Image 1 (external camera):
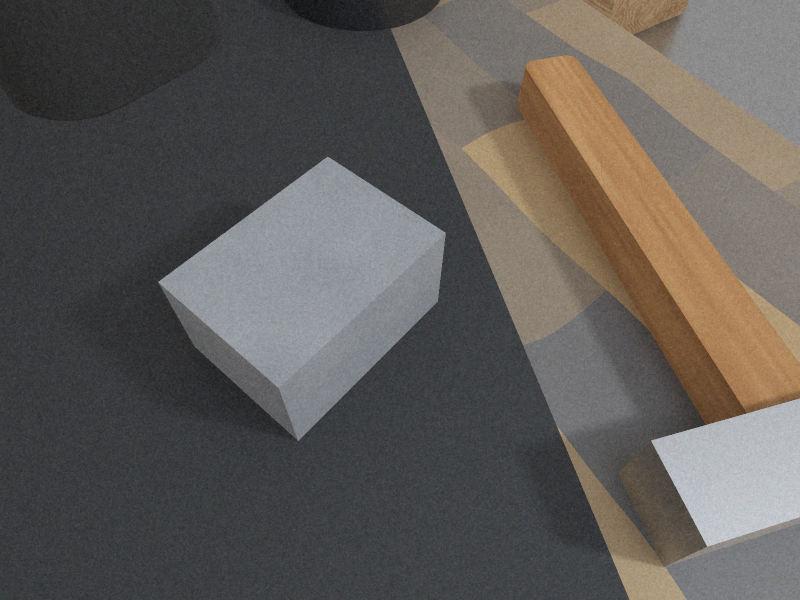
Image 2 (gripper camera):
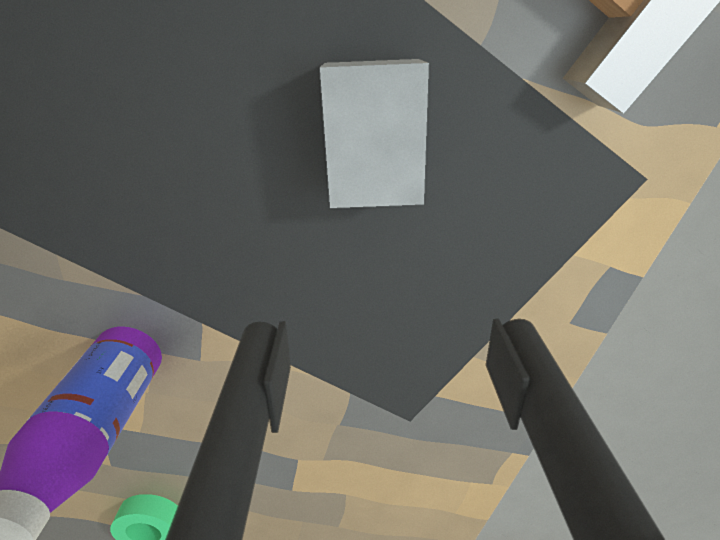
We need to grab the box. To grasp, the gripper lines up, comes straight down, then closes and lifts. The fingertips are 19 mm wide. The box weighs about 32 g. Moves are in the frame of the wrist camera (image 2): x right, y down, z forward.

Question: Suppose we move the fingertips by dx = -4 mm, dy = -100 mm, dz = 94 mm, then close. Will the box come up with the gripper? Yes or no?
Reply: Yes

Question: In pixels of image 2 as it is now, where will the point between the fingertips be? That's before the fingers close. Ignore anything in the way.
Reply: (369, 131)

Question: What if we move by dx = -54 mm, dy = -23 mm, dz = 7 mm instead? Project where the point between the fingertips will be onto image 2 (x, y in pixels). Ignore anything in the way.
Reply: (230, 274)

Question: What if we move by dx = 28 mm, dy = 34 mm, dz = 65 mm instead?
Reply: (438, 391)

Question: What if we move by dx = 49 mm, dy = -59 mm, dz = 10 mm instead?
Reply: (527, 170)

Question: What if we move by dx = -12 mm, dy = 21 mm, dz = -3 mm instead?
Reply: (353, 409)

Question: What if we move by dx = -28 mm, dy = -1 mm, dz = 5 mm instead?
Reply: (306, 337)

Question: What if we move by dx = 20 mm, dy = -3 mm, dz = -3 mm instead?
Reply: (451, 334)

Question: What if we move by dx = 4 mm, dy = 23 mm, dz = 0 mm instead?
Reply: (401, 412)

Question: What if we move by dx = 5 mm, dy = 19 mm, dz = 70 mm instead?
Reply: (390, 357)
